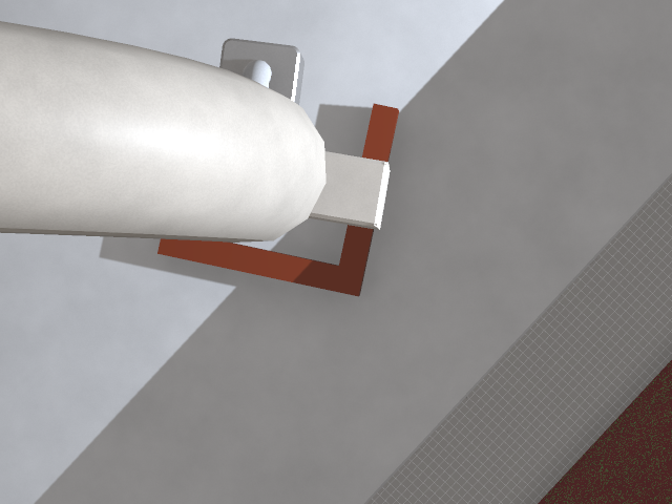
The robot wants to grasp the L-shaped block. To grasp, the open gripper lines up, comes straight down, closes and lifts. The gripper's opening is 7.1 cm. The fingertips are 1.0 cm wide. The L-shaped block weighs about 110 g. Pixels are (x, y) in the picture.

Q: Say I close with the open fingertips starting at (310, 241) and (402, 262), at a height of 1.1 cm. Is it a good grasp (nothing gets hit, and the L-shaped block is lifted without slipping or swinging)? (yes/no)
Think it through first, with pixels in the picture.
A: Way in: clear.
The fingers overlap it by 1.3 cm from their tips.
Width at the pads: 1.8 cm
Once gripped, the pads press on it head-on.
Weight: about 110 g
Center of mass: (310, 229), 3.8 cm horizontally from the middle of where it's gripped
The pads can hold that.
Answer: yes
